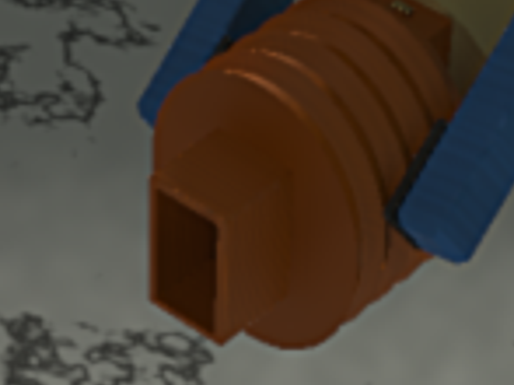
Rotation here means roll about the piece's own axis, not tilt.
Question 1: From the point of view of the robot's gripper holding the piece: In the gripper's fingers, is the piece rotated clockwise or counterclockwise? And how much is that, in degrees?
Counterclockwise, 9°
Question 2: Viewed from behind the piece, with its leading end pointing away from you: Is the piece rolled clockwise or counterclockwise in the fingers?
Counterclockwise
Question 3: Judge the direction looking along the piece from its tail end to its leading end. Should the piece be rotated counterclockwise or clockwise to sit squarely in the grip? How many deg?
Clockwise, 9°
